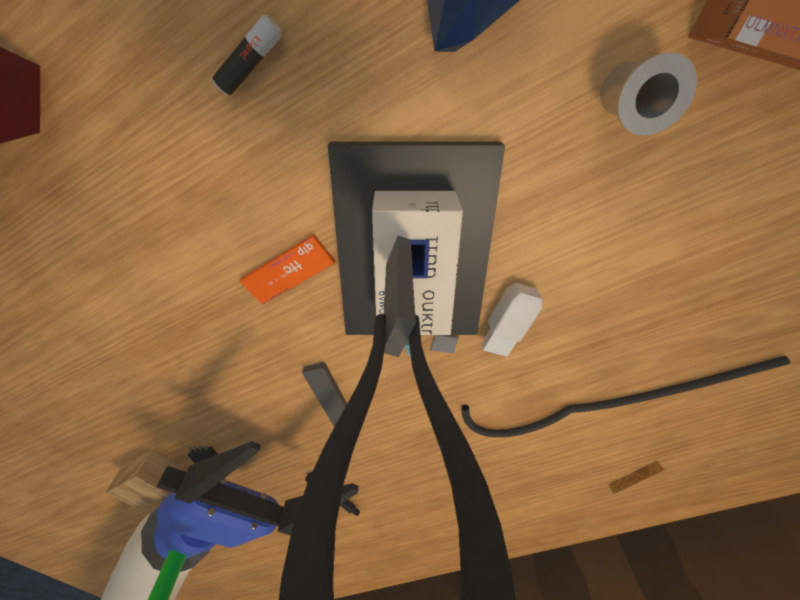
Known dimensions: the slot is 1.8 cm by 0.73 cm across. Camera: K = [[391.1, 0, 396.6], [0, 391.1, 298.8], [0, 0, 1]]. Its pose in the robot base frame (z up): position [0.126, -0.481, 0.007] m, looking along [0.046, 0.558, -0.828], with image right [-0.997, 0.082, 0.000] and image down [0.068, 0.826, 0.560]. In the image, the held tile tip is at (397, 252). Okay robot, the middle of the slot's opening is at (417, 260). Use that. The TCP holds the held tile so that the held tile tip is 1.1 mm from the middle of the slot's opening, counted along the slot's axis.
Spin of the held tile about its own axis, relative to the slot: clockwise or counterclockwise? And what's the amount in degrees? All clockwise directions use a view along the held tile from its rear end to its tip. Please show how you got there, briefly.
Across its tip, its midline runs from (391, 249) to (404, 254)
Matched to the slot, that would run from (391, 252) to (404, 252)
So it's rolled about 20° clockwise
Answer: 20° clockwise

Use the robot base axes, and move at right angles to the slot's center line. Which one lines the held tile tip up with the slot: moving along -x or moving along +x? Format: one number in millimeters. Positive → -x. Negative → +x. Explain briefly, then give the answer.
Move right ≈ 10.0 mm, along [-1.00, 0.02, 0.00]
Move farther from the camera ≈ 6.0 mm, along [0.02, 1.00, 0.00]
x: 10.0 × -1.0 + 6.0 × 0.02 = -9.9 mm
Answer: 9.9

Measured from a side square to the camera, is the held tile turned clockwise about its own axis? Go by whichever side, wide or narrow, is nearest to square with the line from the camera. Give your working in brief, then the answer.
Across its tip, its midline runs from (391, 249) to (404, 254)
Square to the camera, that would run from (391, 252) to (404, 251)
So it's rolled about 20° clockwise
Answer: Yes

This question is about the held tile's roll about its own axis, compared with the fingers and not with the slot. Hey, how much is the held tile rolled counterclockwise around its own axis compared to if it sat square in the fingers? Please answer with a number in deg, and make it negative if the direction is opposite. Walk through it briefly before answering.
Across its tip, its midline runs from (391, 249) to (404, 254)
Square in the fingers, that would run from (391, 252) to (404, 252)
So it's rolled about 20° clockwise
Answer: -20

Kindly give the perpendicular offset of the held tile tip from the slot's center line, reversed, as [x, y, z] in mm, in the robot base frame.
[-9.9, 6.3, 0.0]

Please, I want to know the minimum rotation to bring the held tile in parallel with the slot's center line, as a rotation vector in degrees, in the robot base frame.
[0, 0, 0]

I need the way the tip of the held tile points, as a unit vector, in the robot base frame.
[0.00, 0.00, -1.00]

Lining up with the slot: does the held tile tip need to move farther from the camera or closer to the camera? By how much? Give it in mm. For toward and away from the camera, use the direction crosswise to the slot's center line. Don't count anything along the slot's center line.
6.0 mm farther

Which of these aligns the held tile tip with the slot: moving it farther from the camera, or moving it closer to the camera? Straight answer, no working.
Farther

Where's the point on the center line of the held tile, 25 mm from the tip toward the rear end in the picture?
(398, 277)

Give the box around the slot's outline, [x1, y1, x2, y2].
[410, 244, 425, 275]

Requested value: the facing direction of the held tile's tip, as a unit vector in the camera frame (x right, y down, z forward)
[0.00, -0.56, 0.83]

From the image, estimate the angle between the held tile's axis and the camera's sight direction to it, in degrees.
27

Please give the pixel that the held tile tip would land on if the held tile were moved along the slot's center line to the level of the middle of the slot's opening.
(397, 251)

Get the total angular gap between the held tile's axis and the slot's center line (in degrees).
0
